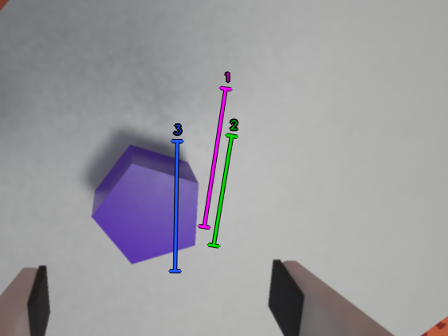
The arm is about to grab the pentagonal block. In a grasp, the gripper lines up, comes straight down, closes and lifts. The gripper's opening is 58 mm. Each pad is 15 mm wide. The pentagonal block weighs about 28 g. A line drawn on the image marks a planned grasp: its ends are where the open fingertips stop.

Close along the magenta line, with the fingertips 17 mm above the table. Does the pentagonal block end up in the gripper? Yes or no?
No
